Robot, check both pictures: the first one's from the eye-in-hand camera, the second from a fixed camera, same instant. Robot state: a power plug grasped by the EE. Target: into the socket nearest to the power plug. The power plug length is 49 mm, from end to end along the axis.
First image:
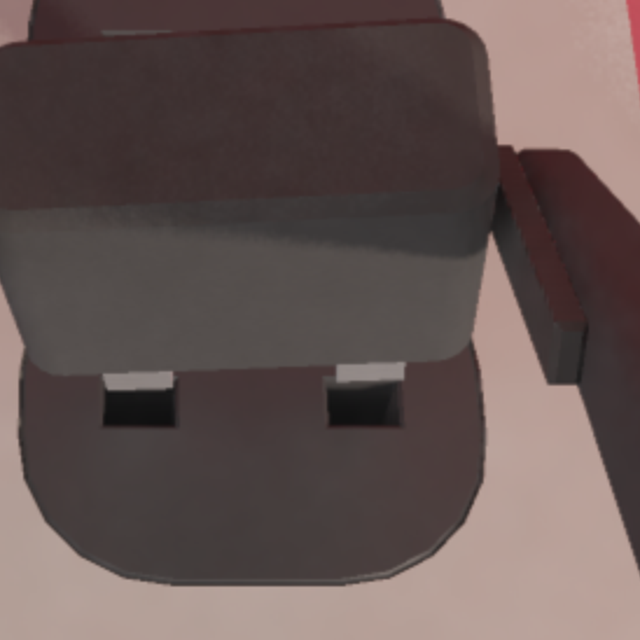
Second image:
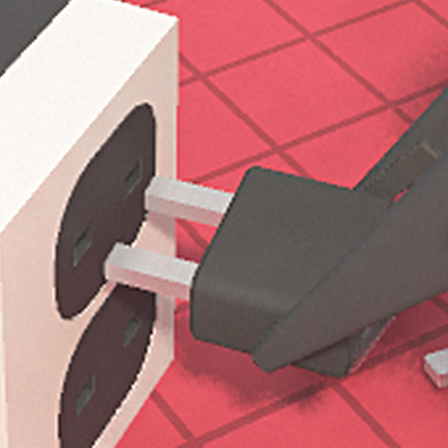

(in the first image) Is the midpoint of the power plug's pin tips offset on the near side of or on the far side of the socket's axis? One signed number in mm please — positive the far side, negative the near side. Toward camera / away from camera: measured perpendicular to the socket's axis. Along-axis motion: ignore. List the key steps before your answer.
The first image: leading end at (253, 367), socket at (251, 402)
The second image: leading end at (128, 224), socket at (108, 210)
Let g be the gap along the axis, d the offset away from the first image's camera, and s the offset to the right in the first image
s ≈ -0.3 mm
In the first image it looks 3.3 mm out along the axis: 0.36 g + 0.93 d = 3.3
In the second image it looks 4.6 mm out along the axis: 0.94 g + 0.19 d - 0.29 s = 4.6
Solving: g = 4.4 mm, d = 1.8 mm
Answer: 1.8
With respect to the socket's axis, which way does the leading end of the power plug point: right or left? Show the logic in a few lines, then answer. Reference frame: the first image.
Leading end at (253, 367)
30 mm back along its center line: (239, 231)
If it were straight, that would be at (278, 230)
The difference has a component of 37.5 px left
At about 12.2 px/mm, that's 37.5 / 12.2 = 3.1 mm
Its rear end leans asin(3.1 / 30) = 6° that way, so its leading end points right
Answer: right
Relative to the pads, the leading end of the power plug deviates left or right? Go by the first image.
right
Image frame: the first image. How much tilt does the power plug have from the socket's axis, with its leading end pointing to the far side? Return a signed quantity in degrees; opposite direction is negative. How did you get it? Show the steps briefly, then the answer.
Leading end at (253, 367)
30 mm back along its center line: (239, 231)
If it were straight, that would be at (278, 230)
The difference has a component of 7.0 px to the near side
At about 10.89 px/mm, that's 7.0 / 10.89 = 0.6 mm
Its rear end leans asin(0.6 / 30) = 1° that way, so its leading end points to the far side
Answer: 1
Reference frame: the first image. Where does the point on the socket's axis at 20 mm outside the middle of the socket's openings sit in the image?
(265, 321)
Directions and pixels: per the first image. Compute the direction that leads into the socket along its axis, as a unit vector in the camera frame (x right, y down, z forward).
[0.00, 0.45, 0.89]
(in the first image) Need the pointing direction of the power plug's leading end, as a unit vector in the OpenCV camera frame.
[0.10, 0.45, 0.89]
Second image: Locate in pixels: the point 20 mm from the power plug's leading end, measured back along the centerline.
(224, 249)
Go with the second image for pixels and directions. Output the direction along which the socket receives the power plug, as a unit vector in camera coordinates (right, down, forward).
[-0.87, -0.22, 0.44]
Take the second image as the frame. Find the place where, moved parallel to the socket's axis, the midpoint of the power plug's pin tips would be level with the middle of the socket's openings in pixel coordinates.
(108, 218)
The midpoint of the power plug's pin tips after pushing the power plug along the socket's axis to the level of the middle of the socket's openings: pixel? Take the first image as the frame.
(250, 384)
